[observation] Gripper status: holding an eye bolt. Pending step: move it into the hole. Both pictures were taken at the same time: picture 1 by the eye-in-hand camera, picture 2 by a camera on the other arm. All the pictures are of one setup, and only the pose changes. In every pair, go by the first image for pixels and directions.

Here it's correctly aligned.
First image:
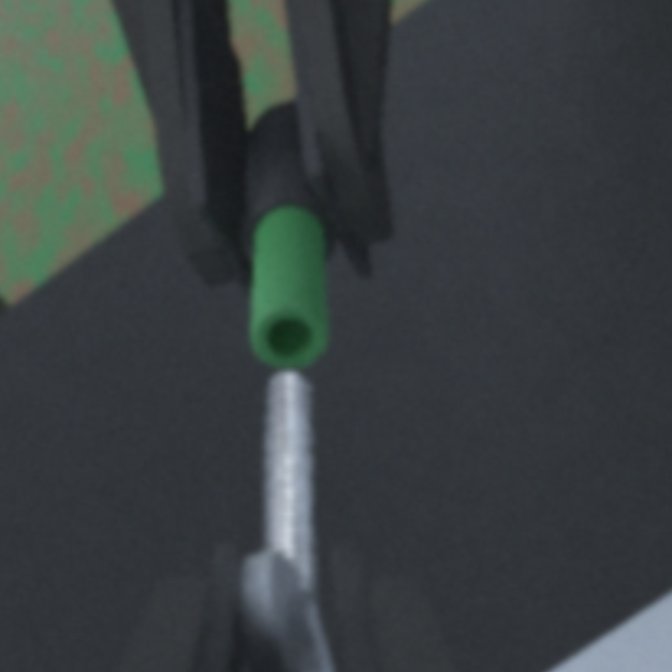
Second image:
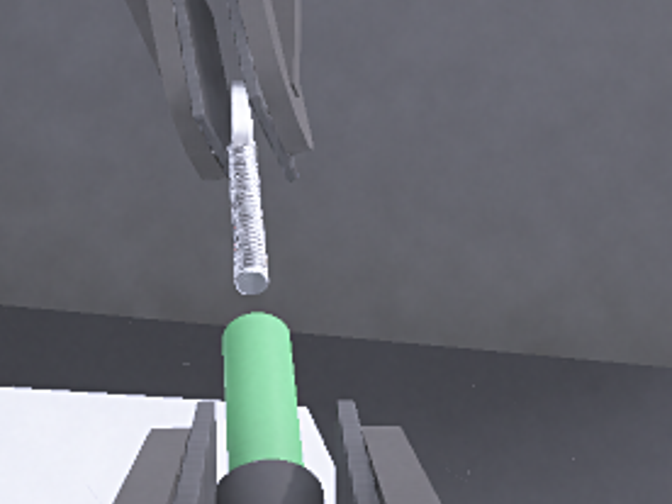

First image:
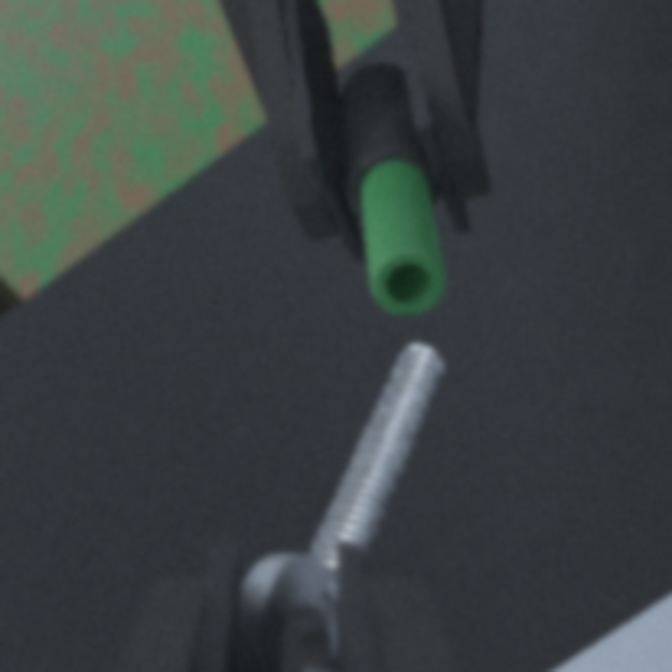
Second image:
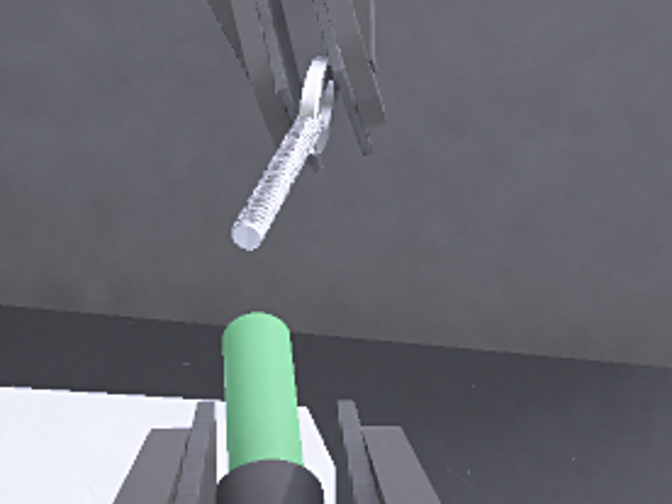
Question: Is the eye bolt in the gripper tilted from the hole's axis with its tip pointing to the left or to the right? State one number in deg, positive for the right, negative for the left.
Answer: 20
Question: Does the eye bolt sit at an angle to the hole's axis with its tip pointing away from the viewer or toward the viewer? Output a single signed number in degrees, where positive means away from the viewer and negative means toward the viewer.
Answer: -4
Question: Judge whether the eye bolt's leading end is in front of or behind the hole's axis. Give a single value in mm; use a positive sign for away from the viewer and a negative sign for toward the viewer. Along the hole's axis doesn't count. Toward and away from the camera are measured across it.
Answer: -1.2
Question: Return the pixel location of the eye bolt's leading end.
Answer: [423, 362]
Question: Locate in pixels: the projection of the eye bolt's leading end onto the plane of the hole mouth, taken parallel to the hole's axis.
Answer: [408, 273]
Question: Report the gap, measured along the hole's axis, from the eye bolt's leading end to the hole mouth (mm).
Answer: 17.0 mm
